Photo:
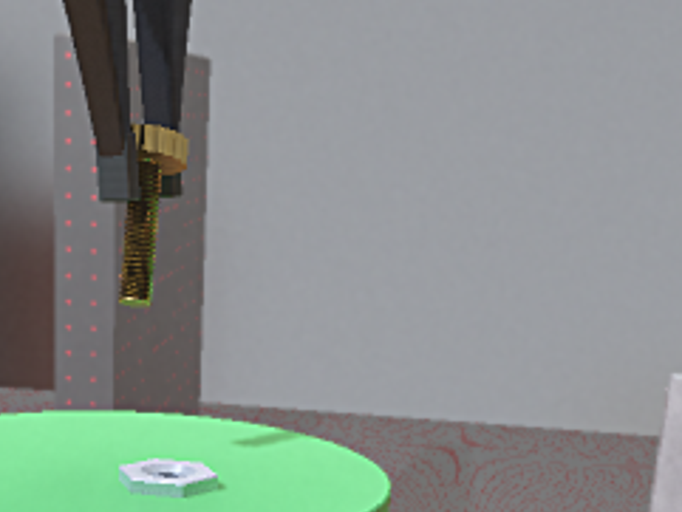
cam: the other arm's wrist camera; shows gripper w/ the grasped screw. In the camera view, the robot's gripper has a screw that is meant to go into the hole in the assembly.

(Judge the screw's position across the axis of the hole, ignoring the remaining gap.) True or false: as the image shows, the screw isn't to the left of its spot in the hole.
False
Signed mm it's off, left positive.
8.4 mm
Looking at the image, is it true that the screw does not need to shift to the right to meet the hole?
No
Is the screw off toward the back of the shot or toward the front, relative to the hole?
Toward the back
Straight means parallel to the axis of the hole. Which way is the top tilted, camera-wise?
Away from the camera.
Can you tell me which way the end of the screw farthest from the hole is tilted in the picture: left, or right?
Right
